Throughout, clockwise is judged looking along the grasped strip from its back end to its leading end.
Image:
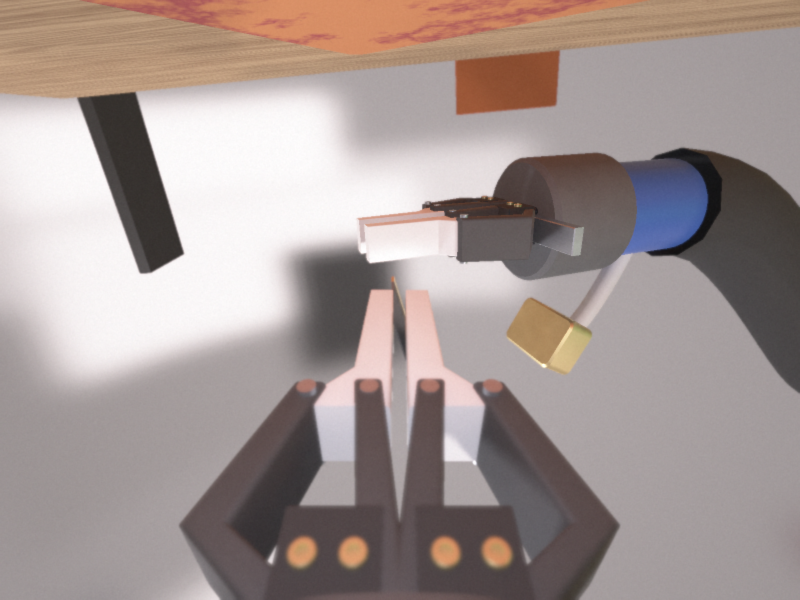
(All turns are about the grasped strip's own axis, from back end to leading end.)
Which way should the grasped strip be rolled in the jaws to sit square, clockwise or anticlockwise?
clockwise

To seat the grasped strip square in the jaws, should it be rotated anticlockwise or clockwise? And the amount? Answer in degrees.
15.2 degrees clockwise
